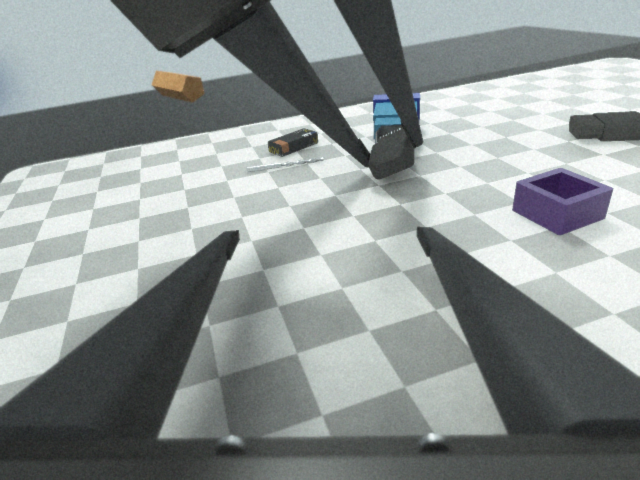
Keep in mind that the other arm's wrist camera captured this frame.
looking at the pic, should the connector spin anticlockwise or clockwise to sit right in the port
clockwise
